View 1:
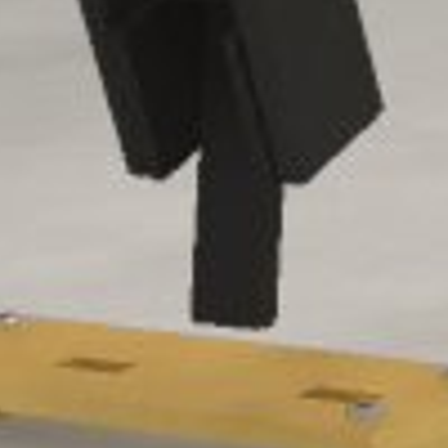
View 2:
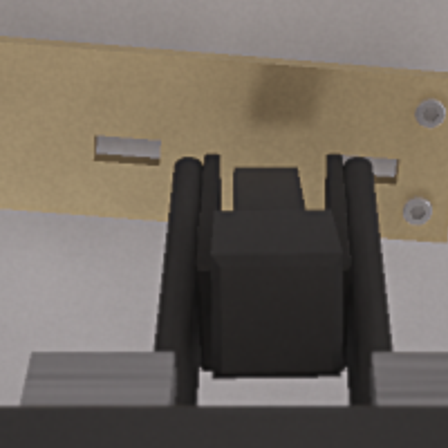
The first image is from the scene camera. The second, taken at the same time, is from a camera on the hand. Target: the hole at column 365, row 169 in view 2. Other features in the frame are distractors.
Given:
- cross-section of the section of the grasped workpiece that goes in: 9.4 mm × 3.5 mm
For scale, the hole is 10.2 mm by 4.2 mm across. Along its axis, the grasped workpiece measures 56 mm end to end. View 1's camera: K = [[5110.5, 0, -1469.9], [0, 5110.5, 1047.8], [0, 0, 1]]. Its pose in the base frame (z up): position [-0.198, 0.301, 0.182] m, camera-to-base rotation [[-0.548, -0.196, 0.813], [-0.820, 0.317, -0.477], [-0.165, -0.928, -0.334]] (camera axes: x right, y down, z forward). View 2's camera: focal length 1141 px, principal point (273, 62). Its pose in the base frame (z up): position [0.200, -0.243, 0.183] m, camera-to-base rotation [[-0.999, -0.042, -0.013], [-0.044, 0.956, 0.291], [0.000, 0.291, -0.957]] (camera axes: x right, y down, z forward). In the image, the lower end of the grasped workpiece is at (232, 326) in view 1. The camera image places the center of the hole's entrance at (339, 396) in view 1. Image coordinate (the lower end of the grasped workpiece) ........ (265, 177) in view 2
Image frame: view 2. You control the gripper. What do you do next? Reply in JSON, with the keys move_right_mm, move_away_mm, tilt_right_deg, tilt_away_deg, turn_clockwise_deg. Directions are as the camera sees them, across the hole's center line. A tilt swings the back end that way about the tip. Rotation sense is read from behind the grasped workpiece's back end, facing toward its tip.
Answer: {"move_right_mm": 15.1, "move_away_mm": 3.1, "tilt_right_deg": -2, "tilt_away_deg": 8, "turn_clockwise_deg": 5}
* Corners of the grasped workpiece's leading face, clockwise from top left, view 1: (196, 323), (209, 321), (269, 328), (256, 330)
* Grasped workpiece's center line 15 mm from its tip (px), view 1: (239, 198)
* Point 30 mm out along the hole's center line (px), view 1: (327, 140)
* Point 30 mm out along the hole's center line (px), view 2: (383, 258)
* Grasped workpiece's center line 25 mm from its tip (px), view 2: (269, 228)
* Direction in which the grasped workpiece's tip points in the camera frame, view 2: [-0.03, -0.16, 0.99]
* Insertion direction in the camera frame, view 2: [0.00, -0.29, 0.96]
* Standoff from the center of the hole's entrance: 6.8 mm
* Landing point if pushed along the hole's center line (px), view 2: (265, 160)
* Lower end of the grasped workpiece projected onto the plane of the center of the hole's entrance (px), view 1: (235, 382)
